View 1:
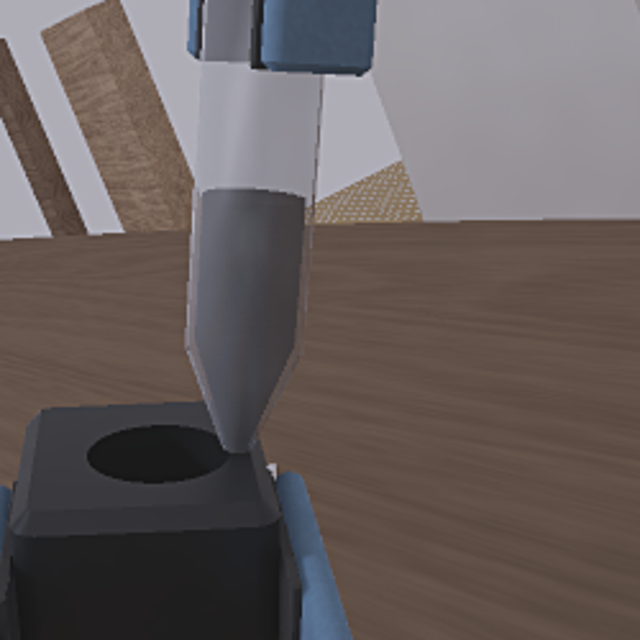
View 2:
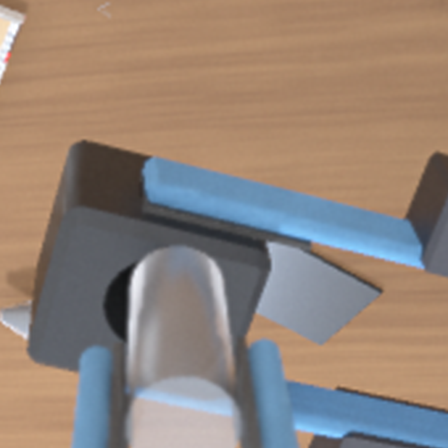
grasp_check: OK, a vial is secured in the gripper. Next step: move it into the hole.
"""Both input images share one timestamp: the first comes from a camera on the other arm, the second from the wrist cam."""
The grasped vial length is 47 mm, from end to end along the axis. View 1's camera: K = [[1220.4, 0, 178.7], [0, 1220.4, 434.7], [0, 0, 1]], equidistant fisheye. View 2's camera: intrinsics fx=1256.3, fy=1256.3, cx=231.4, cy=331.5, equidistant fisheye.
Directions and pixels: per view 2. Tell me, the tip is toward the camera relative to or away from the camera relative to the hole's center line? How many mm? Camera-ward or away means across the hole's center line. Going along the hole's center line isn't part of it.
Toward, 7.6 mm
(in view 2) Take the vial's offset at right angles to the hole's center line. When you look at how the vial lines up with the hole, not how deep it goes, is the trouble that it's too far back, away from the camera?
No
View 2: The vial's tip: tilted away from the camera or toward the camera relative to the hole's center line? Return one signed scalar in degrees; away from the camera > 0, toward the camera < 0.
+5
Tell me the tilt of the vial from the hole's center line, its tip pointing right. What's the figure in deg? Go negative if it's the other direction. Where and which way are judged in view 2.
+1
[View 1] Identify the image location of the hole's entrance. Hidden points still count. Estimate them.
(158, 452)
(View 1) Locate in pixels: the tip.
(237, 448)
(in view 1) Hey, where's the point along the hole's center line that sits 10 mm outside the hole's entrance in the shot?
(155, 363)
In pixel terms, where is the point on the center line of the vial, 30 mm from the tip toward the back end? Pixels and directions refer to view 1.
(256, 162)
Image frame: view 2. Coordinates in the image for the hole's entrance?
(156, 305)
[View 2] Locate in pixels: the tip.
(175, 257)
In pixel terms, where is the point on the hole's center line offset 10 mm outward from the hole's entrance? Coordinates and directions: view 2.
(158, 342)
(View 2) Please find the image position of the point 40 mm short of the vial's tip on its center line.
(182, 395)
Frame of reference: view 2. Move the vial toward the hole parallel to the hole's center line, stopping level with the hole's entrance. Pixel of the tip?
(175, 256)
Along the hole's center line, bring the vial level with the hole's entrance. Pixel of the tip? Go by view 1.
(237, 450)
